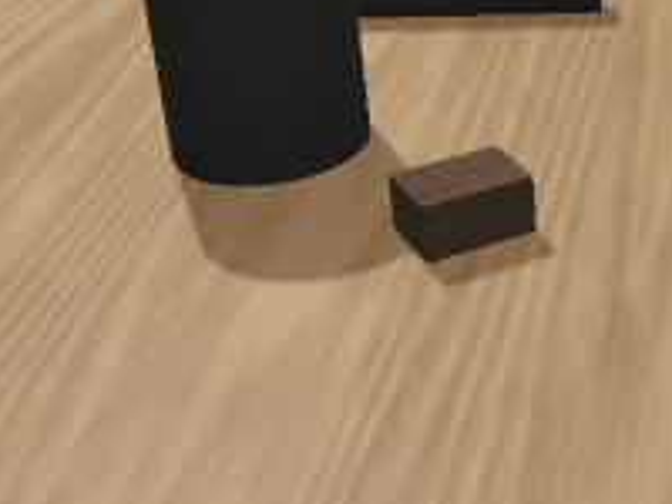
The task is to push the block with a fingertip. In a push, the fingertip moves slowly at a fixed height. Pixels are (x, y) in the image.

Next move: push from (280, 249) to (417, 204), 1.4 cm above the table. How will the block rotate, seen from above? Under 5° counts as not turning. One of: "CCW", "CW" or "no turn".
no turn
